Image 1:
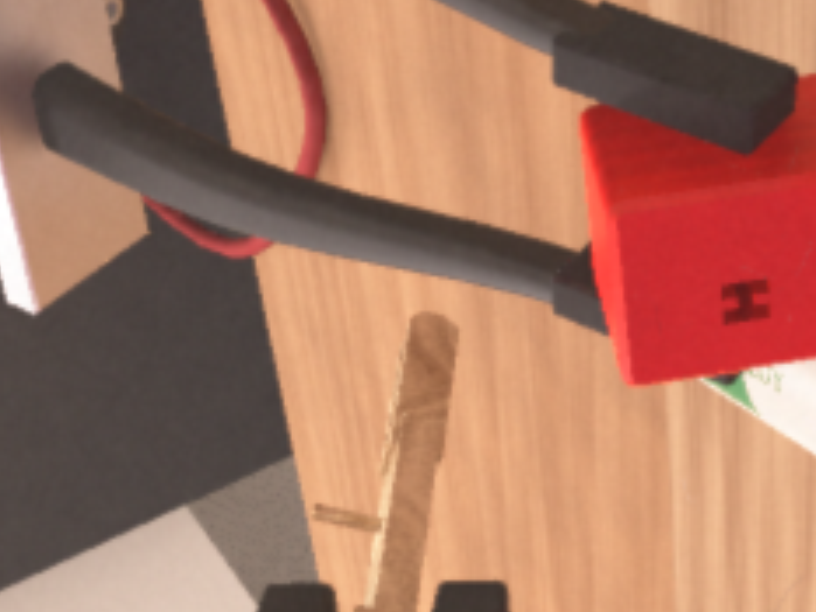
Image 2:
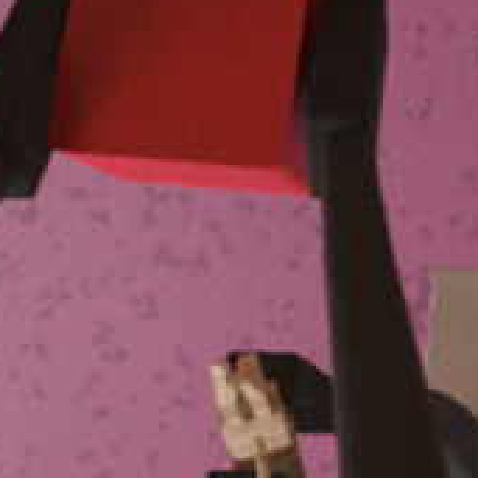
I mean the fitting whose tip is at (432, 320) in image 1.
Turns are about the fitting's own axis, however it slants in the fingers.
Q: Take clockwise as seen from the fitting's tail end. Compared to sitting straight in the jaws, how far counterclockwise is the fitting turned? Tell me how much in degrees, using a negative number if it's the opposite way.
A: -21.4
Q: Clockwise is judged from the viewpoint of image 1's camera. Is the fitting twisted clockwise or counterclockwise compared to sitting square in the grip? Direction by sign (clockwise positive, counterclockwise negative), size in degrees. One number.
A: 21.4
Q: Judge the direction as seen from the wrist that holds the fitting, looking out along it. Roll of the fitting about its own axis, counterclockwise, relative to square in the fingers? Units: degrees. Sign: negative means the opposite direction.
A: -21.4
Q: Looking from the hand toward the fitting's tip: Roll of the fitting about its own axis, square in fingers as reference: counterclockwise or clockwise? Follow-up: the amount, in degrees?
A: clockwise, 21.4°
